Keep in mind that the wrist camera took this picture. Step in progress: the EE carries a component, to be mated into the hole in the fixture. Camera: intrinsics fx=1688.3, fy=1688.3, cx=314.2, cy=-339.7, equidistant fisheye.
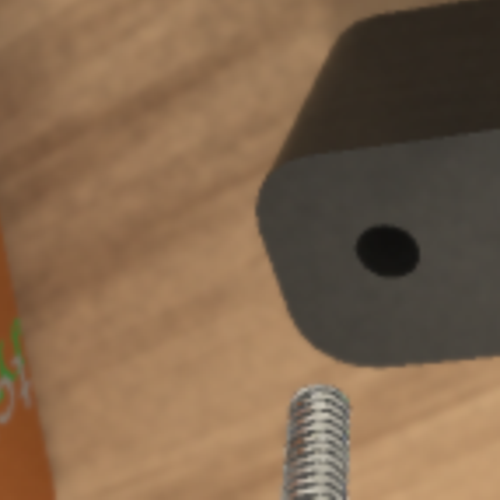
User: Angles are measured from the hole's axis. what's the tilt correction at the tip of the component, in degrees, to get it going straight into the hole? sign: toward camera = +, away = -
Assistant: +5°
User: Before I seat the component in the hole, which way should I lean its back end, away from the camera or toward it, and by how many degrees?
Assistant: Away from the camera, by 5 degrees.
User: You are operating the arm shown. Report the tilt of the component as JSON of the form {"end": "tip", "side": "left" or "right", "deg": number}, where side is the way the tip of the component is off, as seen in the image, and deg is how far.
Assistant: {"end": "tip", "side": "left", "deg": 11}
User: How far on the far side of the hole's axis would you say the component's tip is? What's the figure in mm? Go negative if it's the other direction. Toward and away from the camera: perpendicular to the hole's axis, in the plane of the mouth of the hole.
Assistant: -0.3
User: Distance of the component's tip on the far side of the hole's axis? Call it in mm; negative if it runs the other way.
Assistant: -0.3
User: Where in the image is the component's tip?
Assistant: (320, 405)
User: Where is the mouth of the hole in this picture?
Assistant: (387, 251)
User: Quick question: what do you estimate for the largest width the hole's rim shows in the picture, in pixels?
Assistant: 66
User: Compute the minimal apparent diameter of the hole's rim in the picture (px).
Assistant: 52
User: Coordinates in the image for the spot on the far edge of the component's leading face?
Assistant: (312, 427)
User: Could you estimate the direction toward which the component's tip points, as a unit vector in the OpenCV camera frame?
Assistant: [0.04, -0.23, 0.97]
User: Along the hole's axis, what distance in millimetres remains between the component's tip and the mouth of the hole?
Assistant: 18.3 mm
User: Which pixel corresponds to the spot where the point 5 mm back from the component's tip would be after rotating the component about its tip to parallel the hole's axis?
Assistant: (300, 456)
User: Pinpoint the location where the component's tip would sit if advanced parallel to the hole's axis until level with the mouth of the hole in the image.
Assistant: (380, 246)
